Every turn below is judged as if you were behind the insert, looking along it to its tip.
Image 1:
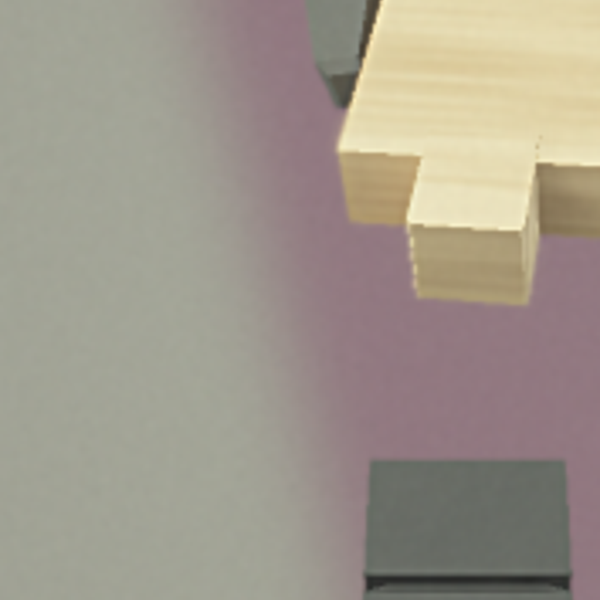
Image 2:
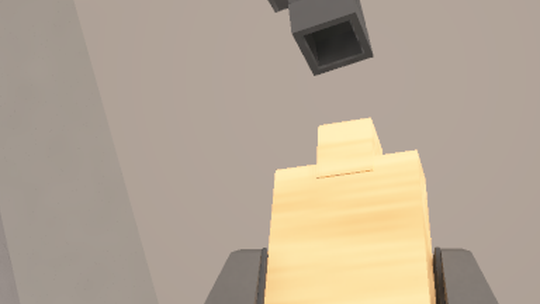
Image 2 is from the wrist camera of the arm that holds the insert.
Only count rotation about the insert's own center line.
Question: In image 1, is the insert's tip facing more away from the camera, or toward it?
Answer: toward
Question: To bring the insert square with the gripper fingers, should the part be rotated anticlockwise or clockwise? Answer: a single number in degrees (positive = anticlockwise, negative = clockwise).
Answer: -14
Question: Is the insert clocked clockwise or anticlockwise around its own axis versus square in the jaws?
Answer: anticlockwise
